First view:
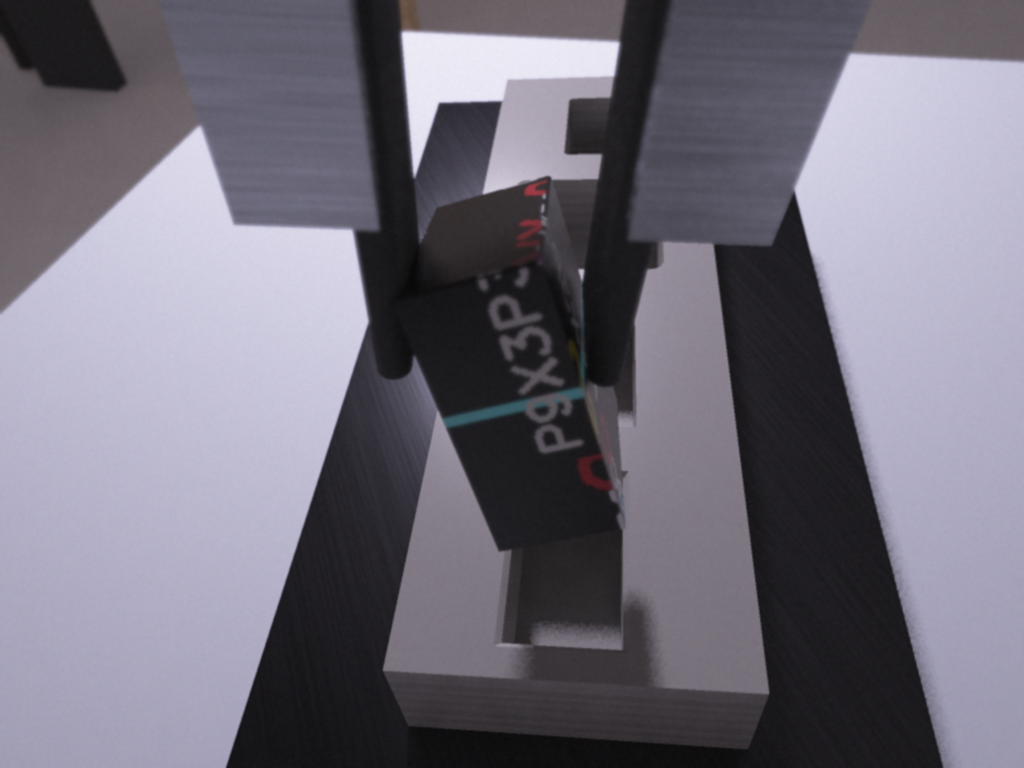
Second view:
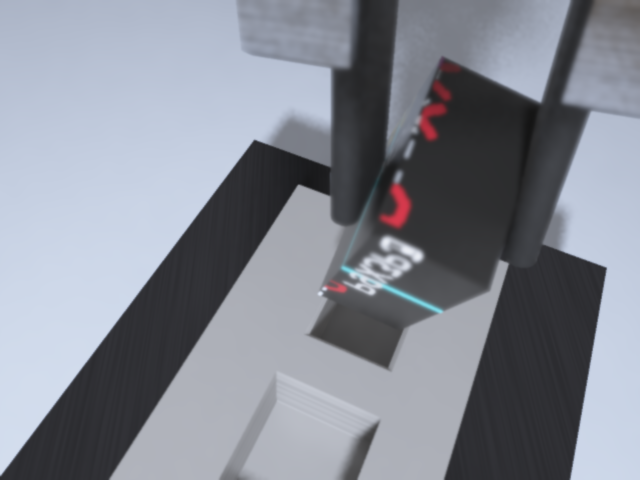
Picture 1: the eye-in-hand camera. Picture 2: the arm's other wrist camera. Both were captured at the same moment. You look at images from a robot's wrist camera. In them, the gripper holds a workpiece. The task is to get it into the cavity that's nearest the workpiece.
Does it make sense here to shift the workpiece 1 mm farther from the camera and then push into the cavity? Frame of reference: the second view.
Not yet. Tilt the workpiece's back end 12 deg left and 17 deg farther from the camera, pivoting on its lower end. Turn it 4 deg clockwise, as seen from its back end. Then make that move, and guide it straight in.
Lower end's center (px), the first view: (564, 470)
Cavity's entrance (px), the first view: (566, 551)
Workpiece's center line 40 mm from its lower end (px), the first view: (484, 242)
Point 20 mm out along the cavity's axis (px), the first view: (562, 485)
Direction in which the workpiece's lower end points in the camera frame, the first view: [0.30, 0.82, 0.48]
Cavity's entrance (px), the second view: (374, 291)
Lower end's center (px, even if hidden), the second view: (384, 243)
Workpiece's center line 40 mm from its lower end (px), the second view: (460, 170)
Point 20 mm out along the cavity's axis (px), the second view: (386, 244)
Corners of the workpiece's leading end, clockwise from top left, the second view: (373, 165), (444, 197), (397, 328), (320, 293)
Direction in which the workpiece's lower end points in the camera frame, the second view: [-0.18, 0.28, 0.94]
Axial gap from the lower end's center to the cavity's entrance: 22 mm
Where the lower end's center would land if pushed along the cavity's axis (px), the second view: (372, 295)
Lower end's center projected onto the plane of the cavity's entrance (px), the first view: (568, 544)
